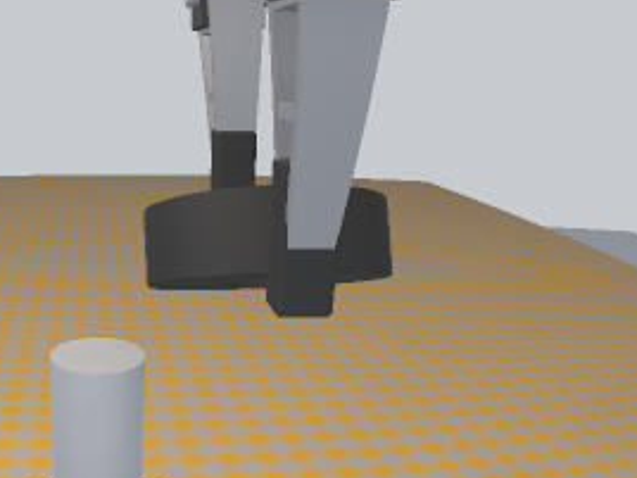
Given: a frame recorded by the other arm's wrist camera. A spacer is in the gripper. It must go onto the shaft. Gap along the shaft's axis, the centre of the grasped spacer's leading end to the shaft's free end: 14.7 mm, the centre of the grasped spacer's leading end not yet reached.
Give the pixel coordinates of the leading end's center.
(269, 282)
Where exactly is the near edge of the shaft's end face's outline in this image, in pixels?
(91, 374)
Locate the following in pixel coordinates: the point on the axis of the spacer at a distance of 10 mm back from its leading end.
(266, 230)
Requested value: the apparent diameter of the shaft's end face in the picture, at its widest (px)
96
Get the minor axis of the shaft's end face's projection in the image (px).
36
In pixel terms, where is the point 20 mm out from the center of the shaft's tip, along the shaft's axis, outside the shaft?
(96, 255)
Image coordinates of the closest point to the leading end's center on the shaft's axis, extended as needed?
(97, 282)
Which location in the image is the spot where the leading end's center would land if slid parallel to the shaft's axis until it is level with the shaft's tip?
(264, 353)
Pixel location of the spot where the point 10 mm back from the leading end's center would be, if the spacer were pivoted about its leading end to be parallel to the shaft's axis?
(273, 231)
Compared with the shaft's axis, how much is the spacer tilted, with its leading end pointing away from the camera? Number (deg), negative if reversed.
-20
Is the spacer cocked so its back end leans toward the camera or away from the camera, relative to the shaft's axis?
away
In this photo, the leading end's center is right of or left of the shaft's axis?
right
